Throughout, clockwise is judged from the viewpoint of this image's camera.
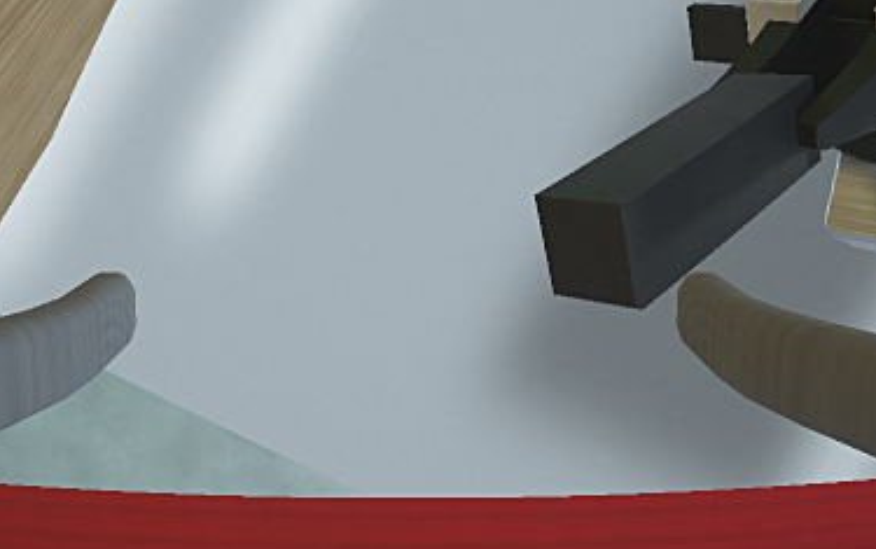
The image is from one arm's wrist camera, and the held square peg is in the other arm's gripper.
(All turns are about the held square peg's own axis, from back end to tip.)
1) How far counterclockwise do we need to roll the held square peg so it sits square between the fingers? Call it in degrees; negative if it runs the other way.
-4
